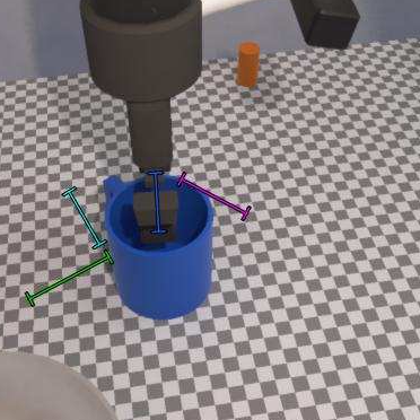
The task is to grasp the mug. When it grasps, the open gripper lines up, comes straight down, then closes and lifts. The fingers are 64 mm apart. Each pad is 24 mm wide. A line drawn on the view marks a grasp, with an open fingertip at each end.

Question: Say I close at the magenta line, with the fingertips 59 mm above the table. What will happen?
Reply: The fingers miss it, and close on air.
